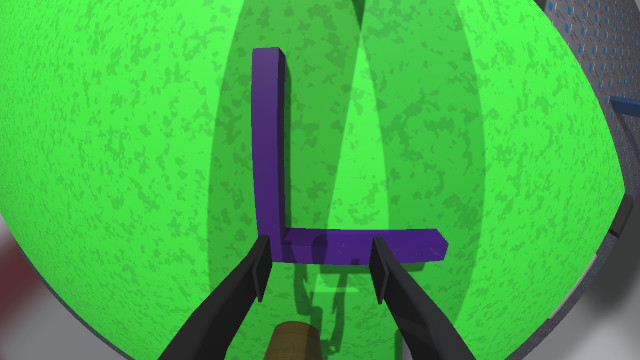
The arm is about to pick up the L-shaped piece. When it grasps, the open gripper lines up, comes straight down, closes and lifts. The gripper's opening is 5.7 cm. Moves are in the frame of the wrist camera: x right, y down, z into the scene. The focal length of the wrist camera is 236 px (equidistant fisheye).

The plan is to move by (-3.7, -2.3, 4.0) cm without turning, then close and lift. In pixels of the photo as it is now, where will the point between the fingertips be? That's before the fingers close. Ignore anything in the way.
(270, 204)

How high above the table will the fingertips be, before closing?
1.4 cm

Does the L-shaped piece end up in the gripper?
Yes

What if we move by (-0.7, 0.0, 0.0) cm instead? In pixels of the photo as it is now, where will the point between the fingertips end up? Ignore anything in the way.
(308, 252)
